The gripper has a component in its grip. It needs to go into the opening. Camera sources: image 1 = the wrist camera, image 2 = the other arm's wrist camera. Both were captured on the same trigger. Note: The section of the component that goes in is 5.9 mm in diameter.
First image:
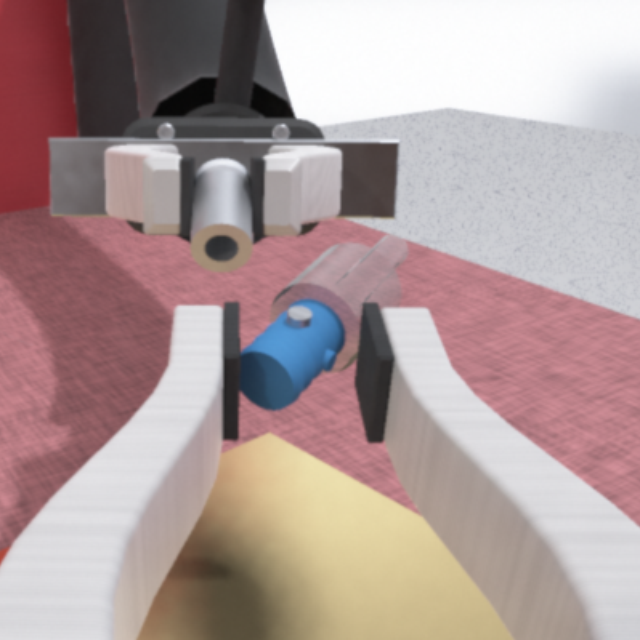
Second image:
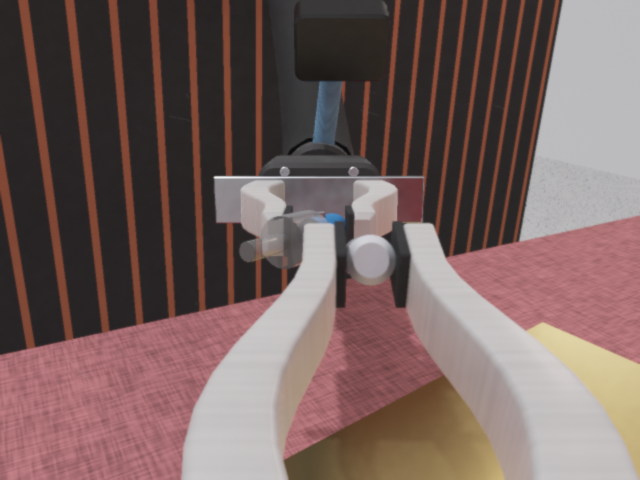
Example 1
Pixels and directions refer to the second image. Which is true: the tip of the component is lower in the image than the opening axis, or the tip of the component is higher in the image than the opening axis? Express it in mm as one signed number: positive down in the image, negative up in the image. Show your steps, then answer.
Tip at (246, 252), opening at (363, 258)
Gap along the axis ≈ 1.7 mm
Pushed straight in, it lands at (246, 252)
Its miss has a component of 6.2 px up in the image
Scale that way ≈ 3.56 px/mm
Offset = 6.2 / 3.56 = 1.7 mm
Answer: -1.7

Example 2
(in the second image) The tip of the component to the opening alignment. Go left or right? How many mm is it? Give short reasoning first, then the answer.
Tip at (246, 252), opening at (363, 258)
Gap along the axis ≈ 1.7 mm
Pushed straight in, it lands at (246, 252)
Its miss has a component of 117.1 px left
Scale that way ≈ 3.56 px/mm
Offset = 117.1 / 3.56 = 32.9 mm
Answer: 32.9 mm right

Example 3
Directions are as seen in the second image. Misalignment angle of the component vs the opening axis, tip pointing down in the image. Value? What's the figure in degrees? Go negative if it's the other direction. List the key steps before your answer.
Tip at (246, 252)
20 mm back along its center line: (287, 241)
If it were straight, that would be at (255, 251)
The difference has a component of 10.4 px up in the image
At about 3.15 px/mm, that's 10.4 / 3.15 = 3.3 mm
Its rear end leans asin(3.3 / 20) = 9° that way, so its tip points down in the image
Answer: 9
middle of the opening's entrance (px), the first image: (221, 248)
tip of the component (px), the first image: (394, 248)
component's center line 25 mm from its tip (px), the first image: (337, 305)
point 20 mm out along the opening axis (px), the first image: (220, 319)
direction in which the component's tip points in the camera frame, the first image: [0.54, -0.47, 0.70]
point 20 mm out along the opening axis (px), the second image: (358, 257)
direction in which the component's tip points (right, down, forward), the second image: [-0.52, 0.15, -0.84]
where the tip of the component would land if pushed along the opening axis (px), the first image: (392, 242)

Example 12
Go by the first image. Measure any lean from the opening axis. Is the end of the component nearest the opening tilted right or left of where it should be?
right

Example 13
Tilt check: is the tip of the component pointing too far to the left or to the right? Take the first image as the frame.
right
